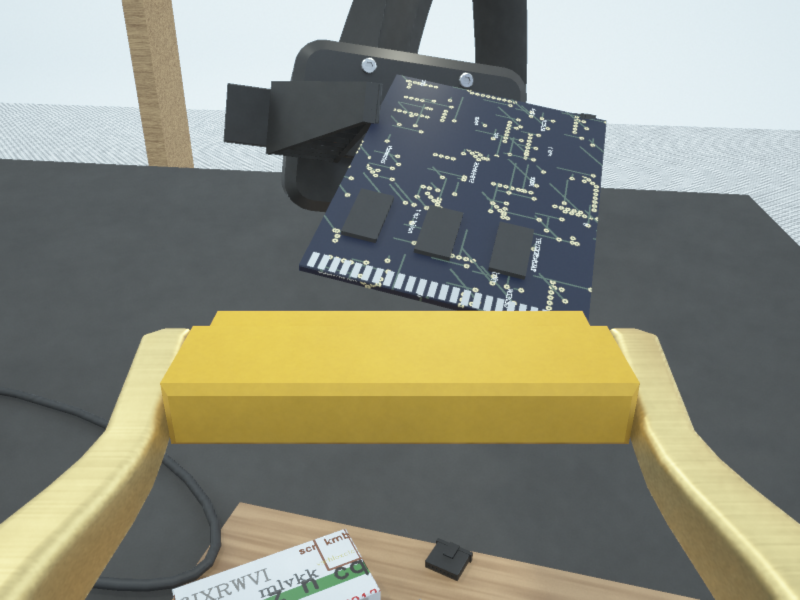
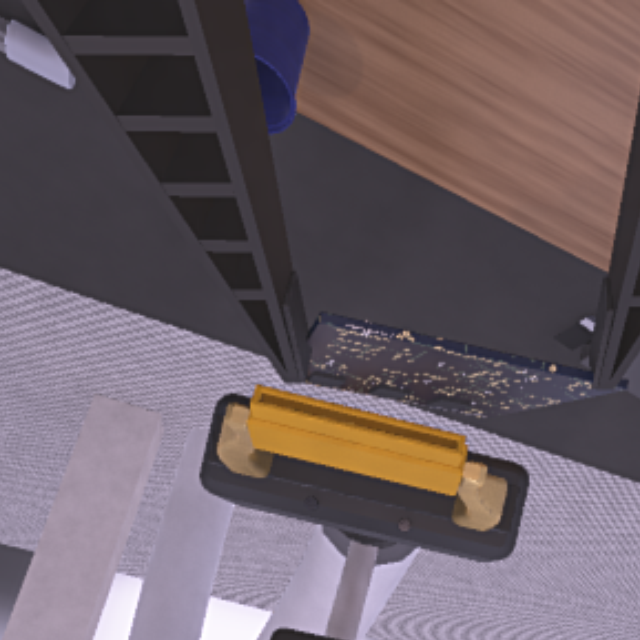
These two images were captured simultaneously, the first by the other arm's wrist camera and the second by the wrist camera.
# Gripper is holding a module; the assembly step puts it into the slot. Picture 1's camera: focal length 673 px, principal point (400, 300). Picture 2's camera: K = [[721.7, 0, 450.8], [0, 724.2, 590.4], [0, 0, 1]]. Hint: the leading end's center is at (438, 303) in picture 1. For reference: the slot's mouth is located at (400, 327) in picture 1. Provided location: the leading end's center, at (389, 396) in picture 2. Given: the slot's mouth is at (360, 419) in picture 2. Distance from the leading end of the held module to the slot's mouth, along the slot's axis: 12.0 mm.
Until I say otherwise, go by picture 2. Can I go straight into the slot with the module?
No. Tilt the module's back end 11 degrees to the left and 23 degrees away from the viewer, pivoting on its leading end. Twist it 8 degrees clockwise, as seen from its back end. Move the module 7.0 mm to the left and 0.7 mm toward the viewer. Then guide it straight in.

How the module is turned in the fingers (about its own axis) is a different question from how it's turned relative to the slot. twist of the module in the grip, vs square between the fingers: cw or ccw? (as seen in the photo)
cw

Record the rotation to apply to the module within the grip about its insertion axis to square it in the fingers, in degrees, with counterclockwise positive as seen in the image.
+7°
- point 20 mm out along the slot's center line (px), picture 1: (400, 275)
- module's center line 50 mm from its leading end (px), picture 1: (486, 143)
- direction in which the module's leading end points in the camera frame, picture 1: [-0.25, 0.71, -0.66]
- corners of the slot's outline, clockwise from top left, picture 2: (261, 391), (458, 439), (456, 447), (259, 399)
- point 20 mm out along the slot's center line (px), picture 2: (361, 378)
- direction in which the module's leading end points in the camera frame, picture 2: [-0.30, -0.16, 0.94]
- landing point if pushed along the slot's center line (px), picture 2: (387, 420)
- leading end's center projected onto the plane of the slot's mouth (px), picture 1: (442, 337)
